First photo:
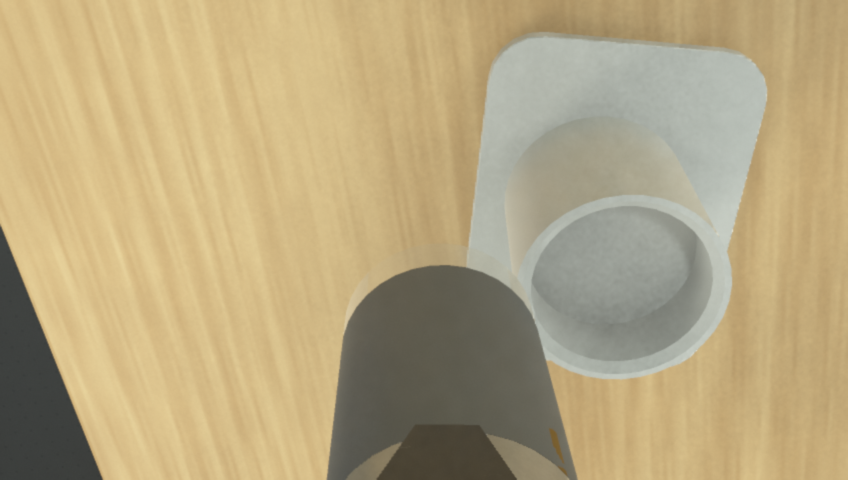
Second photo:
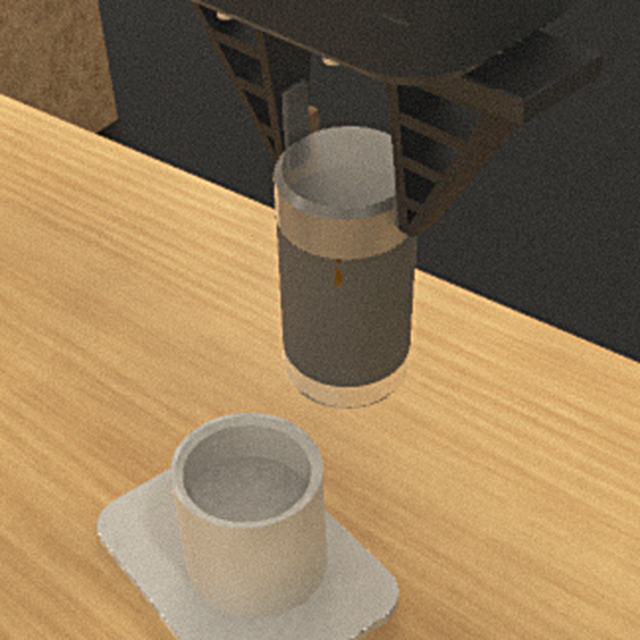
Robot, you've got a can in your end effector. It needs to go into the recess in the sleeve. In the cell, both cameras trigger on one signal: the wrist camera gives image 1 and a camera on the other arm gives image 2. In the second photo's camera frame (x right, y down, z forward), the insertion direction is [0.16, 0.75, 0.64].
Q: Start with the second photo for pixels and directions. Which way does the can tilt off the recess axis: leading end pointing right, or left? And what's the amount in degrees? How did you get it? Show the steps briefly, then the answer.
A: Leading end at (345, 365)
50 mm back along its center line: (346, 241)
If it were straight, that would be at (342, 231)
The difference has a component of 2.6 px right
At about 3.84 px/mm, that's 2.6 / 3.84 = 0.7 mm
Its tail end leans asin(0.7 / 50) = 1° that way, so its leading end points left
Final answer: Left, 1°

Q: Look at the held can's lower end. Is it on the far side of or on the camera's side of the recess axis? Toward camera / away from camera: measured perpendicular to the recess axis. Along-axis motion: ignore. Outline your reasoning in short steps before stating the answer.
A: The second photo: leading end at (345, 365), recess at (245, 467)
The first photo: leading end at (438, 324), recess at (622, 292)
Let g be the gap along the axis, d the offset away from the second photo's camera, and s the offset to the right in the second photo
s ≈ 31.2 mm
In the second photo it looks 26.9 mm out along the axis: 0.66 g + 0.75 d - 0.05 s = 26.9
In the first photo it looks -35.0 mm across the axis (right is positive): -0.87 d - 0.5 s = -35.0
Solving: g = 17.8 mm, d = 22.3 mm
Final answer: Far side

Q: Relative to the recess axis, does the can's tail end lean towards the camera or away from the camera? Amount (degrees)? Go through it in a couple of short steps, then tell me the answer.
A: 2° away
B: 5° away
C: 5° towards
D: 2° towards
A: Leading end at (345, 365)
50 mm back along its center line: (346, 241)
If it were straight, that would be at (342, 231)
The difference has a component of 9.8 px towards the camera
At about 2.3 px/mm, that's 9.8 / 2.3 = 4.3 mm
Its tail end leans asin(4.3 / 50) = 5° that way, so its leading end points away from the camera
Final answer: C
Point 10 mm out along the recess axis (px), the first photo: (630, 317)
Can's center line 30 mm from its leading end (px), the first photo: (445, 413)
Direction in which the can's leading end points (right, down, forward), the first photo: [-0.02, -0.40, 0.92]
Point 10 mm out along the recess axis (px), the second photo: (242, 444)
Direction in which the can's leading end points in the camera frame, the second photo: [0.16, 0.69, 0.70]
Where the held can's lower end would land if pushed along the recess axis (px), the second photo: (346, 407)
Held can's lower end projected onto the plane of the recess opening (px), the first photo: (439, 277)
